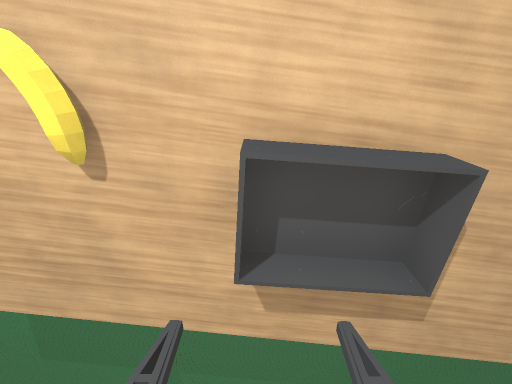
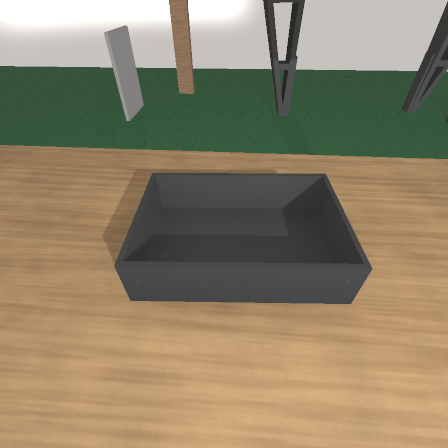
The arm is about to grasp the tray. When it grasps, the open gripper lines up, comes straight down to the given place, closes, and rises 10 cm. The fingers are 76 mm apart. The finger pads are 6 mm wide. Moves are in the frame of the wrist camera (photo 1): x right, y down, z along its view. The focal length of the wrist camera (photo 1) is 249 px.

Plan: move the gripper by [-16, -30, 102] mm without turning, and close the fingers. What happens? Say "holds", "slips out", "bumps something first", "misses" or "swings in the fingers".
holds

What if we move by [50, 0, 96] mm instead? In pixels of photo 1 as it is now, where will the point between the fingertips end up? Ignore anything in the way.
[315, 266]

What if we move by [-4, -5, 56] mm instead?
[252, 276]
